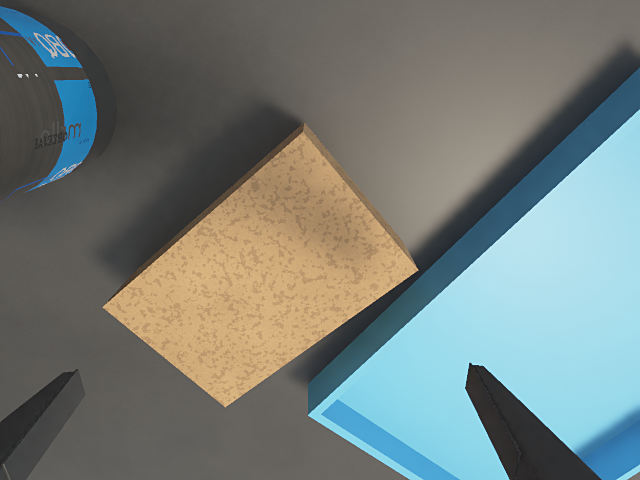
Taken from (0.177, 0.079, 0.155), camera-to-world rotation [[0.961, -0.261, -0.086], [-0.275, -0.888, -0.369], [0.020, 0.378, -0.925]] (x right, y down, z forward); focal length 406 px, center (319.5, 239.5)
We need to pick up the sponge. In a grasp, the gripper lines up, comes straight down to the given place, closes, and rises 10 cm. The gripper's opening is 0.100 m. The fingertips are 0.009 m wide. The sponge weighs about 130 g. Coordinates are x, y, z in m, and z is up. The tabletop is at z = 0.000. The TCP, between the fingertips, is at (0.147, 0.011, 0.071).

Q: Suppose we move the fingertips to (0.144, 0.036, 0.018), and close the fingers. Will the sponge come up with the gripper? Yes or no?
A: No
